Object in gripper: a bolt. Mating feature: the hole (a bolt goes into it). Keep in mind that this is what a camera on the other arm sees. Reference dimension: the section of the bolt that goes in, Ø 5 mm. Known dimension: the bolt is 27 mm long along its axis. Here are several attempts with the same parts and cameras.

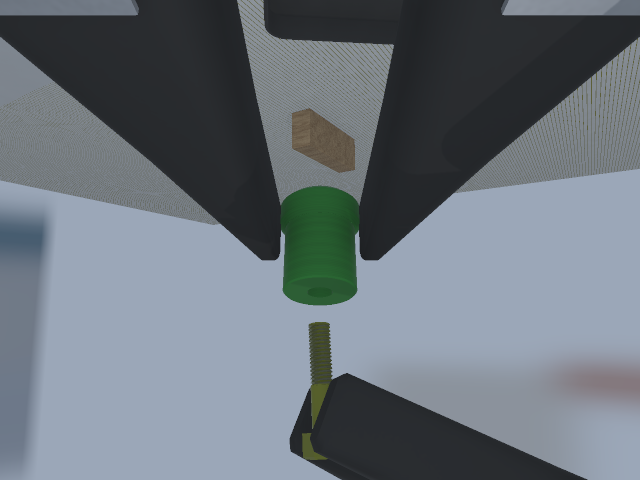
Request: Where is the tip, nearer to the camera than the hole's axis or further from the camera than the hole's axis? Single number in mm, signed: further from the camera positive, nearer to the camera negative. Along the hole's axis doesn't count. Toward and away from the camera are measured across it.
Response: -0.2
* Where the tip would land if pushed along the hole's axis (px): (319, 292)
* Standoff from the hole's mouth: 7.8 mm

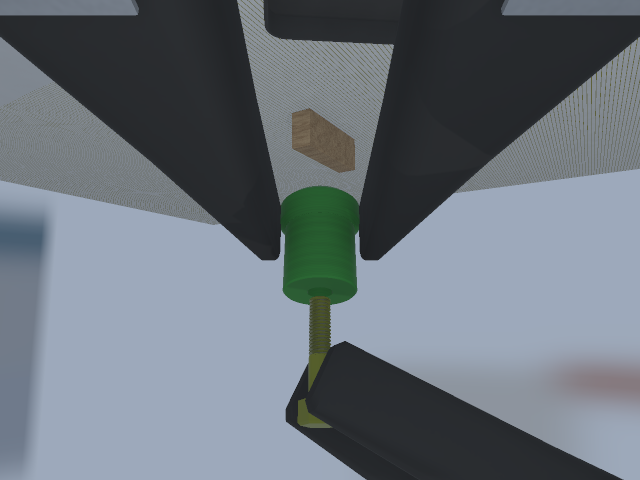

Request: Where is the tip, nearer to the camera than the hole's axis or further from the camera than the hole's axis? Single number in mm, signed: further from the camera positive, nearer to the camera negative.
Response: 0.0
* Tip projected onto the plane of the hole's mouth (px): (320, 292)
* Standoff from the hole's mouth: 1.8 mm
